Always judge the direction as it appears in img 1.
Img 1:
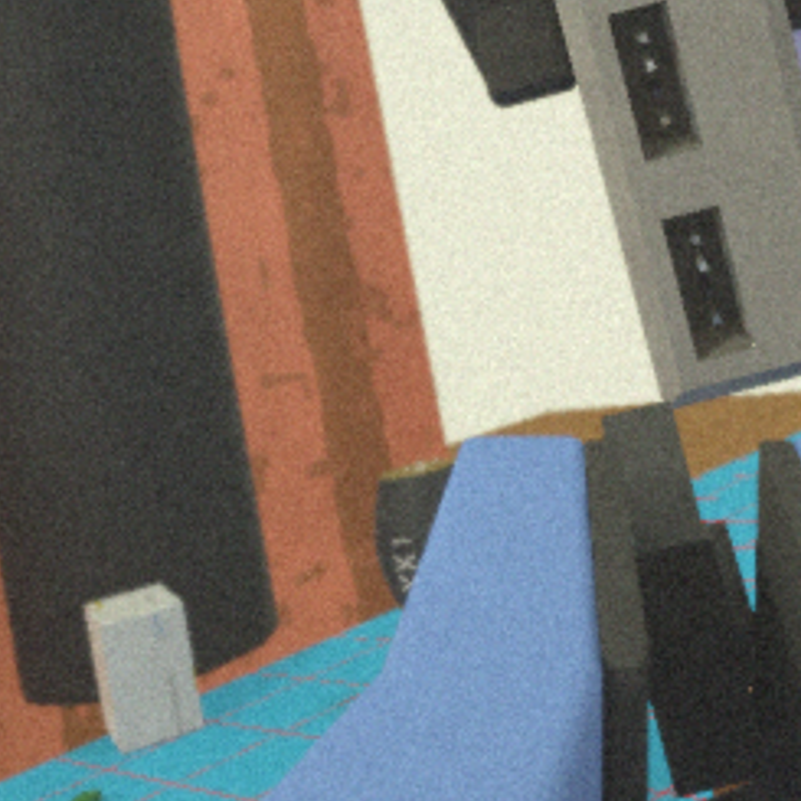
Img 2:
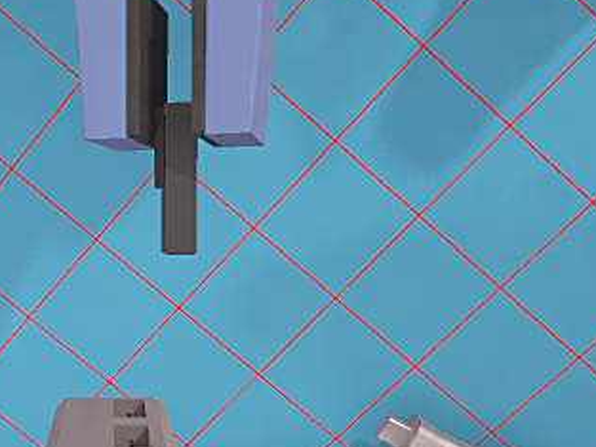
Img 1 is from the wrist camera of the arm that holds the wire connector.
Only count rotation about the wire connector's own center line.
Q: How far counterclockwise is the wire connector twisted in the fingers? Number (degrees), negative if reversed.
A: 15
